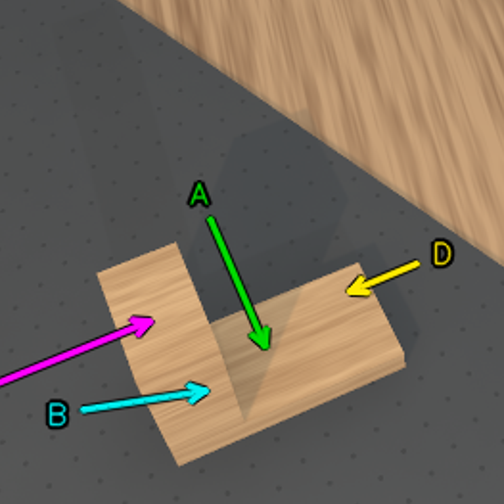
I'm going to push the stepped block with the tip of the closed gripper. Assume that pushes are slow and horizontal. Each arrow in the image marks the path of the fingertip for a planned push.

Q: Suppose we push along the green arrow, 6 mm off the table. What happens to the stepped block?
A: It slides, and turns clockwise by about 20° (seen from above).
